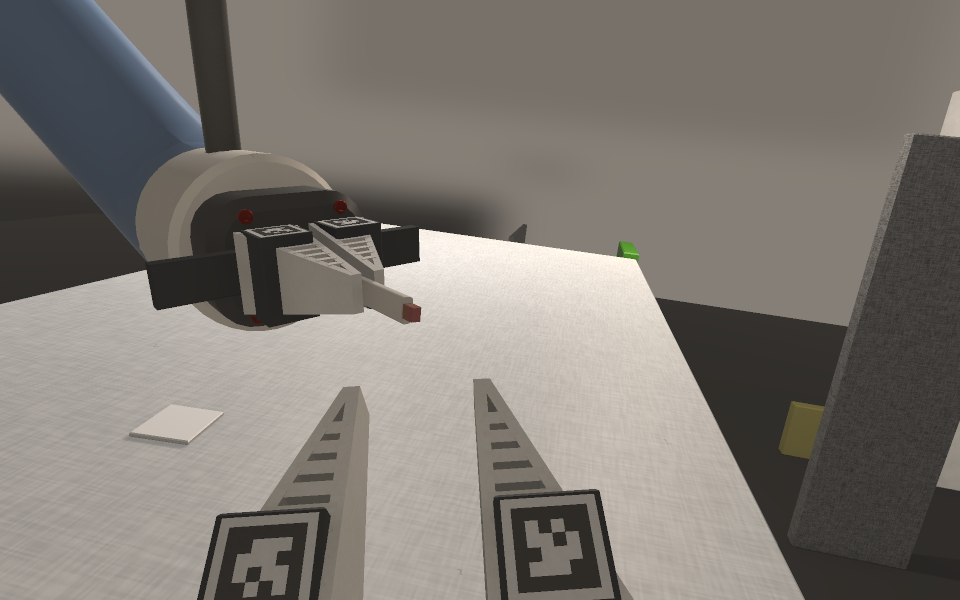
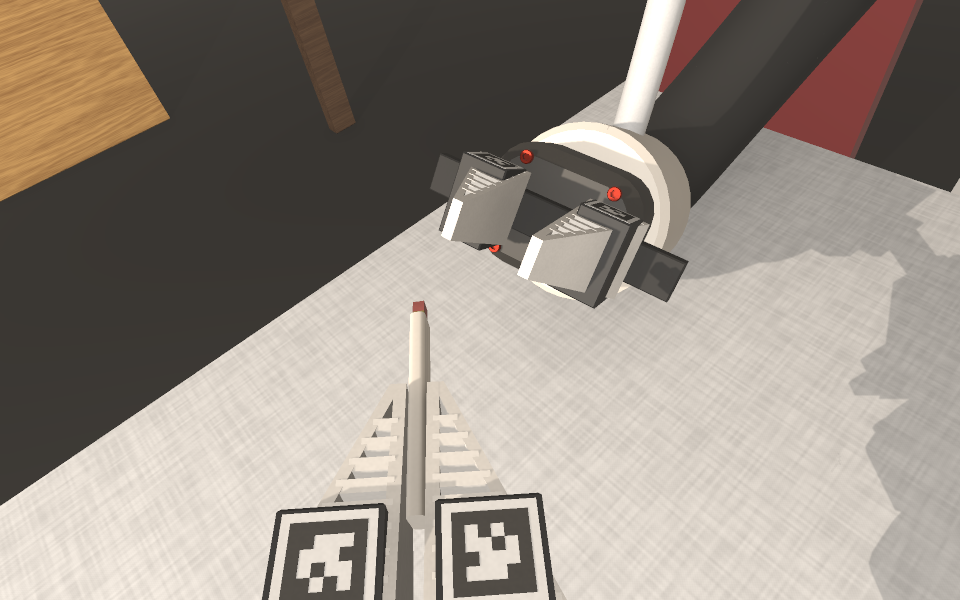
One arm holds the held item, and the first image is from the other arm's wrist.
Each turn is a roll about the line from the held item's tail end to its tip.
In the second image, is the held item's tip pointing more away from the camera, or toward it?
Away
